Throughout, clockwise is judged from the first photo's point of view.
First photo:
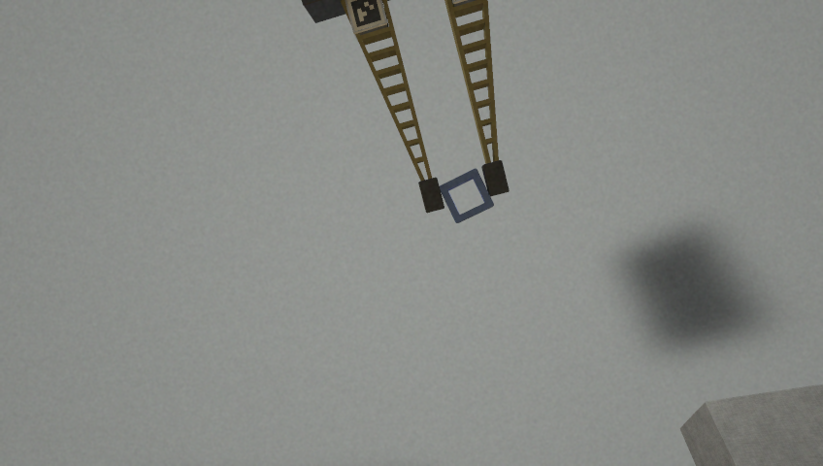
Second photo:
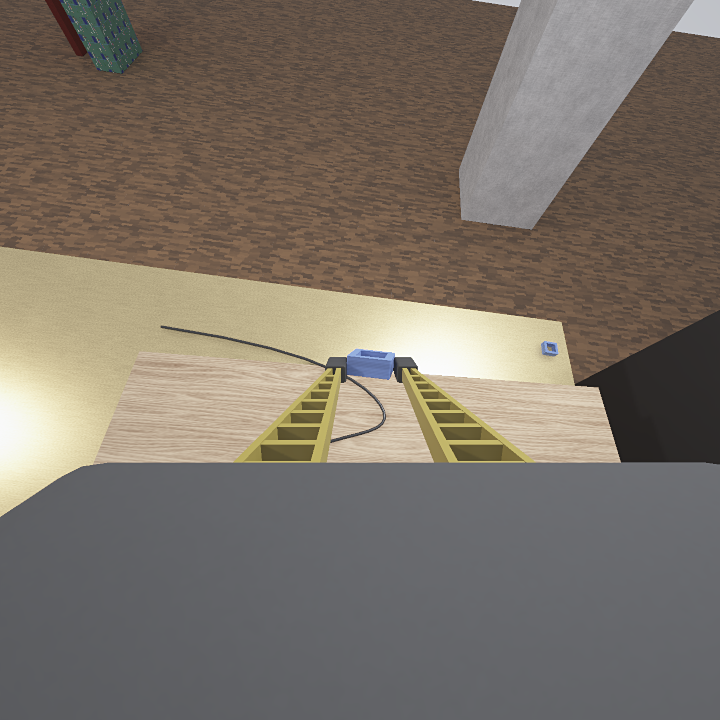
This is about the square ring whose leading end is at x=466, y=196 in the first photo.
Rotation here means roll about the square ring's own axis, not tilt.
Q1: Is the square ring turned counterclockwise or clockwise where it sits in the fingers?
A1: counterclockwise
